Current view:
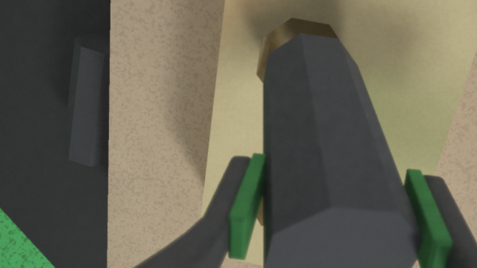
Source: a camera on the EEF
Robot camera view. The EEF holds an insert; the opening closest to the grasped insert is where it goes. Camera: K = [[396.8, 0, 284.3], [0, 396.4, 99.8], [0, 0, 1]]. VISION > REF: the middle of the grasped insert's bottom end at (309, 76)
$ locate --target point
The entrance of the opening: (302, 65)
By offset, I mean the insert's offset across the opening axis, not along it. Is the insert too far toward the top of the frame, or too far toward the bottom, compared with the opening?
Too far toward the bottom
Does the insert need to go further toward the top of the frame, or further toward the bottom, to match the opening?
Further toward the top
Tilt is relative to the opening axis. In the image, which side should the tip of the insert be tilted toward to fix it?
Right
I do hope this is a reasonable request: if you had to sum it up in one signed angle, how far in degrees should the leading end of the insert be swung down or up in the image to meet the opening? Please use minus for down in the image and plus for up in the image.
-16°
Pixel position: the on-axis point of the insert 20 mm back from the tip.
(319, 130)
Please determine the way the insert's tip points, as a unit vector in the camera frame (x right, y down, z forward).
[-0.05, -0.58, 0.81]
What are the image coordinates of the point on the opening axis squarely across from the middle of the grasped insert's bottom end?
(300, 72)
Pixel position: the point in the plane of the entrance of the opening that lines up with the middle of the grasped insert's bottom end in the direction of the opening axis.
(311, 68)
